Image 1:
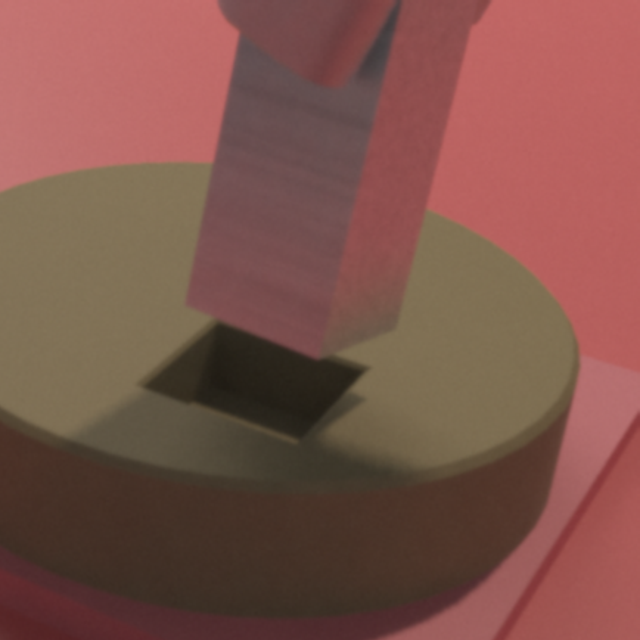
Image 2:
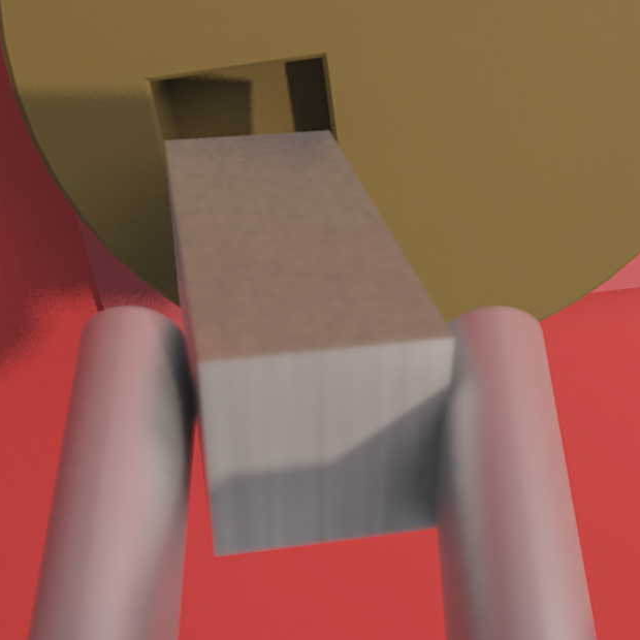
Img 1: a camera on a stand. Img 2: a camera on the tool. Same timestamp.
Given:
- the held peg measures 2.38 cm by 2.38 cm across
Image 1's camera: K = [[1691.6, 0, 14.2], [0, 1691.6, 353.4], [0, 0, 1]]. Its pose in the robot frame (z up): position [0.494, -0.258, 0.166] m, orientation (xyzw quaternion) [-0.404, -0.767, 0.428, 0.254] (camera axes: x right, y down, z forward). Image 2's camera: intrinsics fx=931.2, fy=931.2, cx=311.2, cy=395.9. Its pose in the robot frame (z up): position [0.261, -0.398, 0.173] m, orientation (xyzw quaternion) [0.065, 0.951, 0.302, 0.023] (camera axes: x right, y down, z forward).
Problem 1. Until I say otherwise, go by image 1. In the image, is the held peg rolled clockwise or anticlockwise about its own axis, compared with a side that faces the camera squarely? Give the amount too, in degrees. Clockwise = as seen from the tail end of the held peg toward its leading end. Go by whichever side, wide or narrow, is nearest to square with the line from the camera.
clockwise, 27.3°
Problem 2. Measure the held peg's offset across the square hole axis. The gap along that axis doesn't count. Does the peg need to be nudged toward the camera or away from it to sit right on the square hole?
Away from it
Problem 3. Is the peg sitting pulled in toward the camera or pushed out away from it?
Pulled in toward the camera, 1.6 mm.
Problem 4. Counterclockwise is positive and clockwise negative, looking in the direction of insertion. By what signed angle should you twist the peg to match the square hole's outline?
+7.9°
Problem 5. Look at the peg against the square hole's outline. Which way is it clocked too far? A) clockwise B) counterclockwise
A
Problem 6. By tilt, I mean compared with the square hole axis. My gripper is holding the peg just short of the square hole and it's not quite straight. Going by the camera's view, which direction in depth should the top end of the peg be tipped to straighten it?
Toward the camera
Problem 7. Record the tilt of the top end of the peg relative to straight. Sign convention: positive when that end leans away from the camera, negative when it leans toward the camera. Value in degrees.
9.7°
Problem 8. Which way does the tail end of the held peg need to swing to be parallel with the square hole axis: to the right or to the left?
left
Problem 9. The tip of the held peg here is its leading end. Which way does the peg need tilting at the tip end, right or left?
Right
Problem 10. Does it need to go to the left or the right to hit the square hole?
left
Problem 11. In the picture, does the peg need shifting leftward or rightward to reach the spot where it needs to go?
It needs shifting leftward.
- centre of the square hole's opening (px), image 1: (255, 376)
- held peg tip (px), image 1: (291, 317)
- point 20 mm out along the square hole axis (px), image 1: (270, 263)
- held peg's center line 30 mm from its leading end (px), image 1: (333, 127)
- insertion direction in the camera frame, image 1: [-0.04, 0.86, 0.50]
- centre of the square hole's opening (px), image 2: (250, 155)
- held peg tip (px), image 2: (251, 213)
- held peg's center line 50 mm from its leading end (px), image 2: (310, 397)
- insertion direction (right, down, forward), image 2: [0.00, -0.58, 0.82]
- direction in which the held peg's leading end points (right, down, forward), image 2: [-0.18, -0.55, 0.81]
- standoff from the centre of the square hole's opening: 12.1 mm
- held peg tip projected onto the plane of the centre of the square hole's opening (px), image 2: (255, 181)
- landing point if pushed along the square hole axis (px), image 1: (281, 385)
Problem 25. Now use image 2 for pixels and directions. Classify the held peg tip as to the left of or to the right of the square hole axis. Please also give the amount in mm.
right, 1.4 mm
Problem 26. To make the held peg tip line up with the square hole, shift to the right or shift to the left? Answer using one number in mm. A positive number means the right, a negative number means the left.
-1.4
